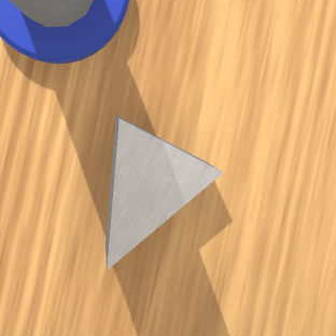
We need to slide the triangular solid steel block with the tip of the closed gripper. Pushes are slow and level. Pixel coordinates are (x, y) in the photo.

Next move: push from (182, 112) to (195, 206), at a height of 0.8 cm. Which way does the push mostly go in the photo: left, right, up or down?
down

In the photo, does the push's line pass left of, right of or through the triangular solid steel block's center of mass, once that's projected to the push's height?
Right of it

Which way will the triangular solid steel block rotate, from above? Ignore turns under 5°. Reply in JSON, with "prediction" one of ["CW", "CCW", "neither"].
{"prediction": "CW"}
